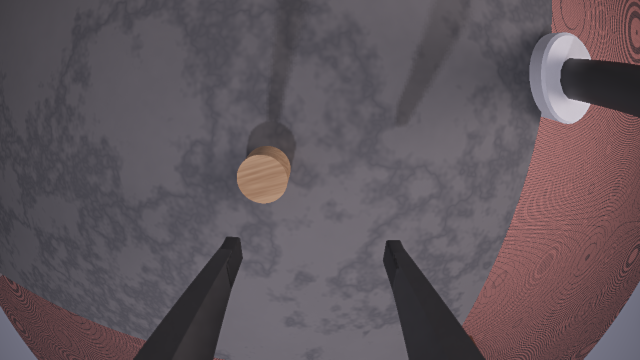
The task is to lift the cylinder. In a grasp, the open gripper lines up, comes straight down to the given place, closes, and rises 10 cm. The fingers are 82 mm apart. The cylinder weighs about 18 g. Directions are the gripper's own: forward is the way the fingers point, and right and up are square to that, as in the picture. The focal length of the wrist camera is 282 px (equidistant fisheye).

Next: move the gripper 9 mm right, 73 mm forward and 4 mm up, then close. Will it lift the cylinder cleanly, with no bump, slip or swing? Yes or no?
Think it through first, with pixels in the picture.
Open fingertips: [273, 192] and [376, 194]
Their height above the table: 14 mm
Way in: a finger hits the cylinder at [260, 203].
Answer: No

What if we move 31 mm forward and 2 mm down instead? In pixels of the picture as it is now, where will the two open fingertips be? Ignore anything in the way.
[252, 225] and [374, 227]

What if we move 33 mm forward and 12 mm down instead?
[254, 235] and [372, 237]
